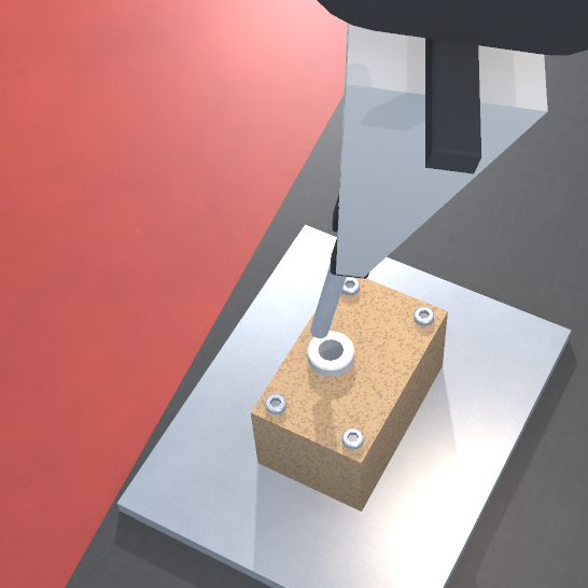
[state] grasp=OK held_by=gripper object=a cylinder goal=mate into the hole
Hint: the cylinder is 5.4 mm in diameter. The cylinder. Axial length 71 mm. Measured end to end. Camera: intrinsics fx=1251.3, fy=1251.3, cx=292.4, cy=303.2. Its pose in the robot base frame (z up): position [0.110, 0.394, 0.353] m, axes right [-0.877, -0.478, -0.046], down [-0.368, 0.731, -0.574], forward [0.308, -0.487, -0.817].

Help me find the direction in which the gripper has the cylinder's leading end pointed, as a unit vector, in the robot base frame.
[0.18, 0.07, -0.98]
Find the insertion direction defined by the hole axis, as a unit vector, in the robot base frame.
[0.00, 0.00, -1.00]
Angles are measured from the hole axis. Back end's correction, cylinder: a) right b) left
b
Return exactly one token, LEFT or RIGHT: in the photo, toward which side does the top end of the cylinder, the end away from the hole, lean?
RIGHT
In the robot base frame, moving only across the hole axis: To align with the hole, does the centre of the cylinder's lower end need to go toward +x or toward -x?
-x
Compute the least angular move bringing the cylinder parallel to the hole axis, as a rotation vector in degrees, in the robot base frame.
[-4, 11, 0]
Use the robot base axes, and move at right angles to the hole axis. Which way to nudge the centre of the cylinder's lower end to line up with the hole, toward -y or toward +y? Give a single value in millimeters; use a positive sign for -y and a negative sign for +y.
-1
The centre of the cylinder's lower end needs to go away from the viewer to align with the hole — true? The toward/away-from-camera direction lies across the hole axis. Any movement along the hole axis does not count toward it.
no
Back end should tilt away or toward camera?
away
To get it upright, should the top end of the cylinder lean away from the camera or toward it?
away
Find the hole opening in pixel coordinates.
[330, 349]
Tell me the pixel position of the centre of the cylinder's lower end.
[319, 330]
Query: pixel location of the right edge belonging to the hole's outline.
[343, 349]
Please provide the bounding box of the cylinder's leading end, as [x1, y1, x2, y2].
[310, 322, 328, 338]
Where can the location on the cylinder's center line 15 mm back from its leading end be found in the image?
[328, 303]
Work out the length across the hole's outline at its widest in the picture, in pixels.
25
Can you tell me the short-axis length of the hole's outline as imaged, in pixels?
21
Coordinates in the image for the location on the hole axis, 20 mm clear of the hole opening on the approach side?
[329, 311]
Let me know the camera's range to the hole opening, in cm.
37.3 cm
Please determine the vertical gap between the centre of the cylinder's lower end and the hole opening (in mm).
5
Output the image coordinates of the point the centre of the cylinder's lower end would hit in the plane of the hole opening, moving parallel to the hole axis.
[319, 340]
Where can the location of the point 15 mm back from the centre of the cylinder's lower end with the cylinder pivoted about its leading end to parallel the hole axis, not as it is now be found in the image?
[317, 301]
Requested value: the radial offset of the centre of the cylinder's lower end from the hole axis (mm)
5
